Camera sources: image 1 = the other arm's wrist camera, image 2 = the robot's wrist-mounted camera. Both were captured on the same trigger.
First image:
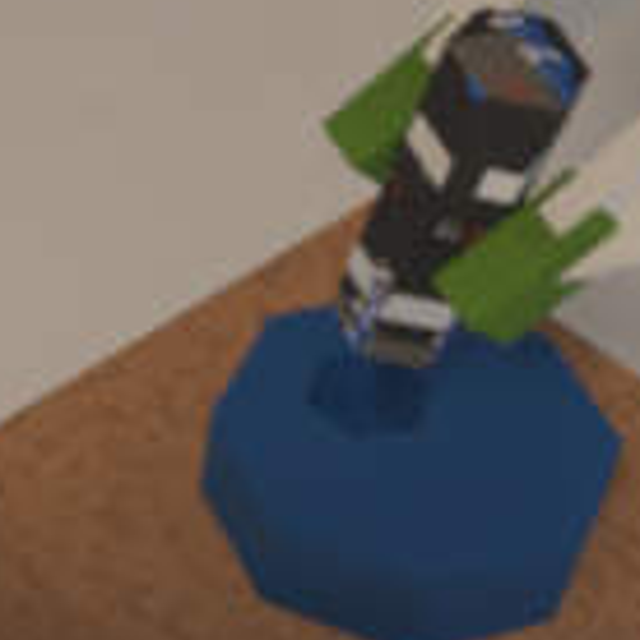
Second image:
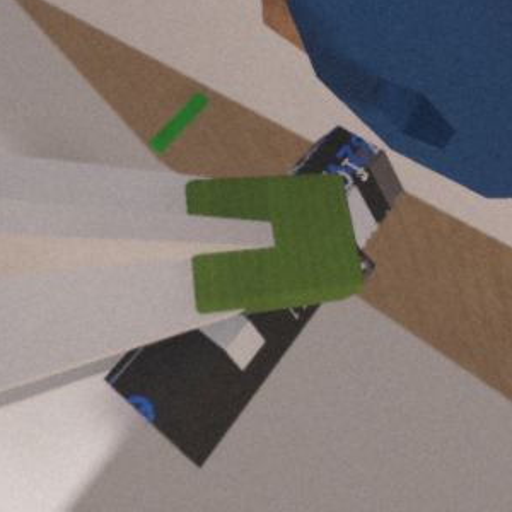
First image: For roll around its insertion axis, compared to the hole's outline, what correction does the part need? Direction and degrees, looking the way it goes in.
Counterclockwise 17°

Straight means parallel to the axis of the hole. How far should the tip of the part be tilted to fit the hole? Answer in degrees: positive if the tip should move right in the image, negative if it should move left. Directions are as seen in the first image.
+9°

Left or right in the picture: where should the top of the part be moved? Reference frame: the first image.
Left

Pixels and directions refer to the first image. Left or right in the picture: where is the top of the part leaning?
Right

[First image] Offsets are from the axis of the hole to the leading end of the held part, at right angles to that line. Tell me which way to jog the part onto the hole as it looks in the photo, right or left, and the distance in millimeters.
Left, 1 millimeter

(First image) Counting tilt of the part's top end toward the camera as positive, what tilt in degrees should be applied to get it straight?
-6°

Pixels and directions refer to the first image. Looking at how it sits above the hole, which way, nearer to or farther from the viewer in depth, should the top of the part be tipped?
Away from the viewer

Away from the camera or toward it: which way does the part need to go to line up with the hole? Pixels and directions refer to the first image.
toward
